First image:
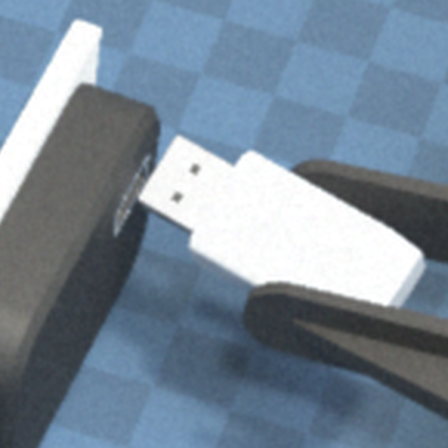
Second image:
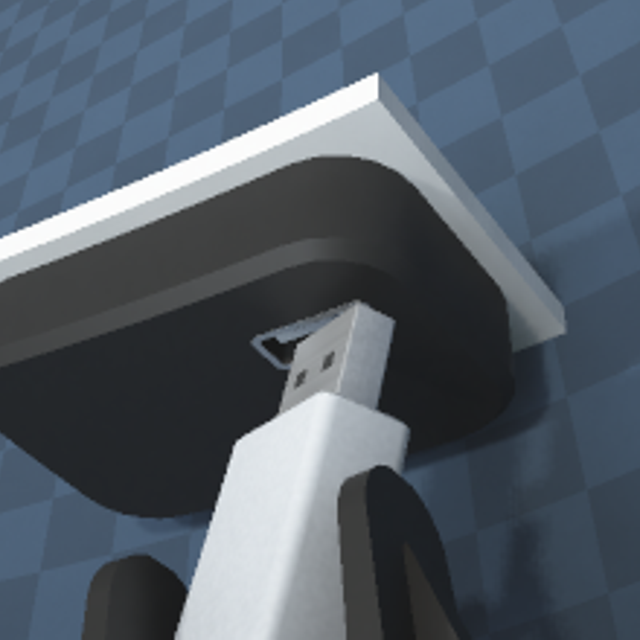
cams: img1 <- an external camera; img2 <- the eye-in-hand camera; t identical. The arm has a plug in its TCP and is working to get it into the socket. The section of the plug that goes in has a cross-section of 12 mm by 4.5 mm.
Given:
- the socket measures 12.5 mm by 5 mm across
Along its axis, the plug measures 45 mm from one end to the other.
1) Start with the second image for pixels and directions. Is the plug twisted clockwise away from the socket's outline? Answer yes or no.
No
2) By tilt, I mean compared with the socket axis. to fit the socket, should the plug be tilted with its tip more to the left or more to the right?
left
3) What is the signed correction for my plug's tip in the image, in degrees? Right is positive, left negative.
-9°
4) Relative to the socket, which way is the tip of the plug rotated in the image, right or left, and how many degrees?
Right, 9 degrees
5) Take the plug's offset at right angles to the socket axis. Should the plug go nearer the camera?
No
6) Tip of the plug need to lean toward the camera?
No
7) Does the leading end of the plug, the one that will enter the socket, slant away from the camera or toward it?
toward
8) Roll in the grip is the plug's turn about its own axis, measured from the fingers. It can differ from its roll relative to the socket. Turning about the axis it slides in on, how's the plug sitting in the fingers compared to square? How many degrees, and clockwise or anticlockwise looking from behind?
26 degrees anticlockwise
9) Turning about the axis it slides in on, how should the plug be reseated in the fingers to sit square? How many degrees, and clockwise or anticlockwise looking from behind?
26 degrees clockwise
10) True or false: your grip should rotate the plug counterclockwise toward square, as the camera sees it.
False
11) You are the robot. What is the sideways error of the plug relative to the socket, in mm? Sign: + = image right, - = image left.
+2 mm
